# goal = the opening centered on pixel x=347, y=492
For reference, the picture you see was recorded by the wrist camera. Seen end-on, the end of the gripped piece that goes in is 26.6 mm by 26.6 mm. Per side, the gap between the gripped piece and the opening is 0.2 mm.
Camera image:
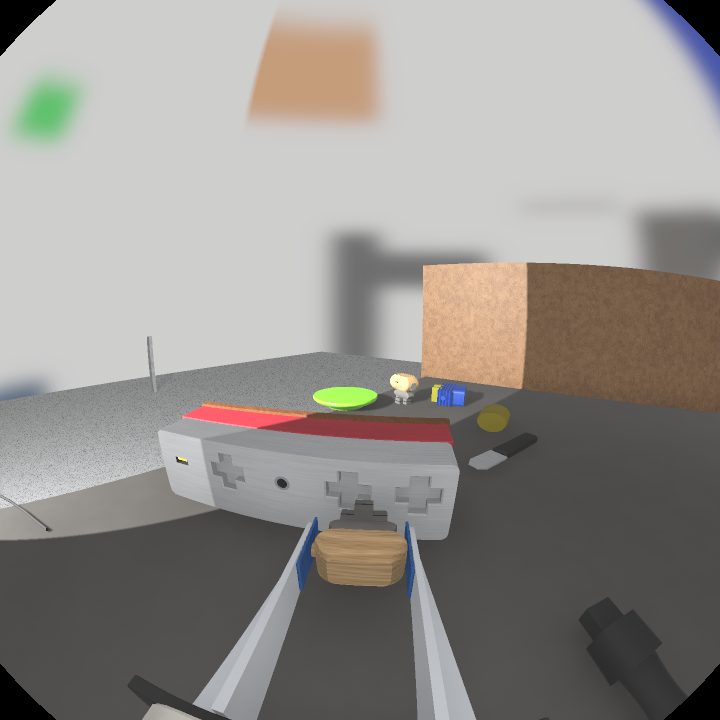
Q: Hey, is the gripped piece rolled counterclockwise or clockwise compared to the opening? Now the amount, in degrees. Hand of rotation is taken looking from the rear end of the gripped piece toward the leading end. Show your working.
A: Across its leading end, its midline runs from (343, 515) to (385, 516)
Matched to the opening, that would run from (343, 515) to (385, 516)
So it's rolled about 0°
Answer: 0 degrees

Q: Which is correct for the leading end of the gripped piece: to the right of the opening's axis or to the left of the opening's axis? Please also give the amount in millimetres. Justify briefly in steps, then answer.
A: Leading end at (364, 516), opening at (347, 492)
Gap along the axis ≈ 5.5 mm
Pushed straight in, it lands at (365, 510)
Its miss has a component of 22.4 px right
Scale that way ≈ 1.66 px/mm
Offset = 22.4 / 1.66 = 13.5 mm
Answer: 13.5 mm right

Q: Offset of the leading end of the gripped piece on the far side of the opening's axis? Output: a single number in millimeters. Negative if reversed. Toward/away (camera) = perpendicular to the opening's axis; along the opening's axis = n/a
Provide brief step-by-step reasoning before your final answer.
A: Leading end at (364, 516), opening at (347, 492)
Gap along the axis ≈ 5.5 mm
Pushed straight in, it lands at (365, 510)
Its miss has a component of 13.5 px to the far side
Scale that way ≈ 1.28 px/mm
Offset = 13.5 / 1.28 = 10.5 mm
Answer: 10.5

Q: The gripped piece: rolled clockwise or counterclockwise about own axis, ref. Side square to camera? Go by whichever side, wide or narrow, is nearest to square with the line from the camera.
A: counterclockwise

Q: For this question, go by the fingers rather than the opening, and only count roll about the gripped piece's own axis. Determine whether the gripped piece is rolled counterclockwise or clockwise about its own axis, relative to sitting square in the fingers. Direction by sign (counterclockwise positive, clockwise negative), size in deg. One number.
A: 0

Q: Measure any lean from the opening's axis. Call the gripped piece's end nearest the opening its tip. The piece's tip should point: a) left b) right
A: b

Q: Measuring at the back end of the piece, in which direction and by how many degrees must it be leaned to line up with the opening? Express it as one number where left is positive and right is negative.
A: +5°

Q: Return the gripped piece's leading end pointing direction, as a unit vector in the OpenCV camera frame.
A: [0.07, -0.16, 0.98]

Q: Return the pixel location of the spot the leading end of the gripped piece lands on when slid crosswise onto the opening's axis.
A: (345, 497)

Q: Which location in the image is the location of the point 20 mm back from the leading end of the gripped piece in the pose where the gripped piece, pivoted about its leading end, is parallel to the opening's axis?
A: (359, 538)
